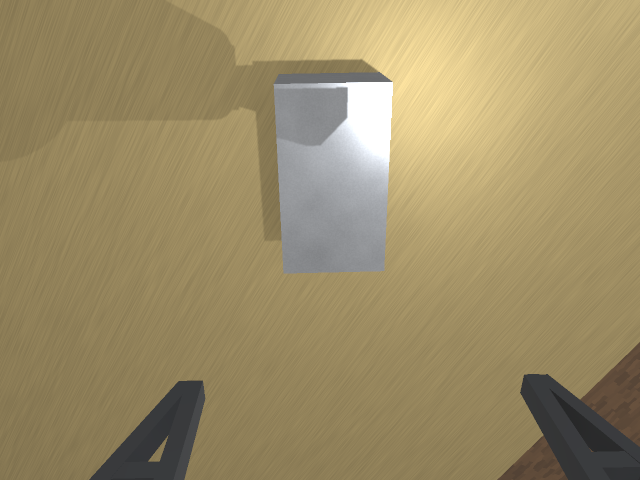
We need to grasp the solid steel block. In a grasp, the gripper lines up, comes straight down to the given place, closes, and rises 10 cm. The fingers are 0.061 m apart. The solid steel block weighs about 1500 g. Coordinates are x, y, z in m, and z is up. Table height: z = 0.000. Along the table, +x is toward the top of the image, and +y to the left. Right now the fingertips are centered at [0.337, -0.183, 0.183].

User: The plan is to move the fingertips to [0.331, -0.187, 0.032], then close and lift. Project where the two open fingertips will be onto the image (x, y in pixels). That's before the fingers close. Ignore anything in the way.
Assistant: [273, 180] and [401, 178]

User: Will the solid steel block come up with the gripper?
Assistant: Yes

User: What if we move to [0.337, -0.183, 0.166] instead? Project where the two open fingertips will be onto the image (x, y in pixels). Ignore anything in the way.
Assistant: [218, 337] and [492, 332]
